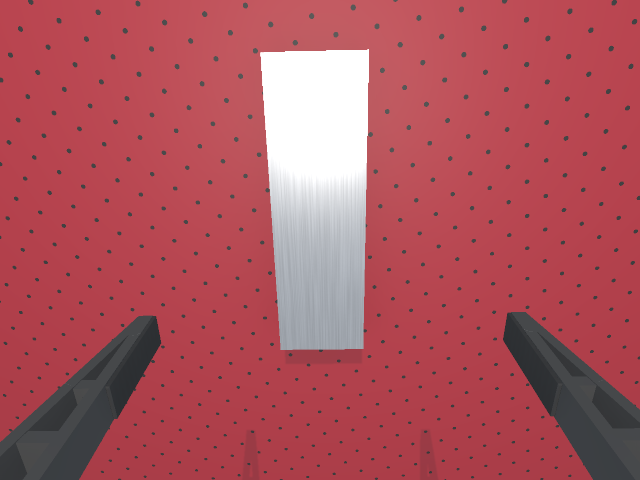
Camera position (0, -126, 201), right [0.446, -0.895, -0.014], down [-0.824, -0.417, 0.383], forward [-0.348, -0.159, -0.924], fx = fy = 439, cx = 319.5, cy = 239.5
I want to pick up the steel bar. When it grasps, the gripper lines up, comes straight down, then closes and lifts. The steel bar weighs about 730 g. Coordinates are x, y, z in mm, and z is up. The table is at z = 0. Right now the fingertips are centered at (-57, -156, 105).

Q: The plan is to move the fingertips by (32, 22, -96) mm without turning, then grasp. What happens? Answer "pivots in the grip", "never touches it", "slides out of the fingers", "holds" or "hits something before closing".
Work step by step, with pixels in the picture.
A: Open fingertips: (213, 124) and (422, 120)
Their height above the table: 9 mm
Way in: clear.
The fingers overlap it by 7 mm from their tips.
Width at the pads: 41 mm
Once gripped, the pads press on it head-on.
Weight: about 730 g
Center of mass: (319, 214), 42 mm horizontally from the middle of where it's gripped
That's more twist than the pads can resist.
Answer: pivots in the grip

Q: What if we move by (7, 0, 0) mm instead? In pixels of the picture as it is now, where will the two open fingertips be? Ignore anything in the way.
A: (168, 307) and (522, 303)

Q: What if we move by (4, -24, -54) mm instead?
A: (274, 264) and (510, 261)

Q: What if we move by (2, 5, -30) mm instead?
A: (177, 265) and (458, 262)

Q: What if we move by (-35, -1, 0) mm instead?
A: (123, 423) and (434, 421)

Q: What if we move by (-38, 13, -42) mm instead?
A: (131, 328) and (370, 326)
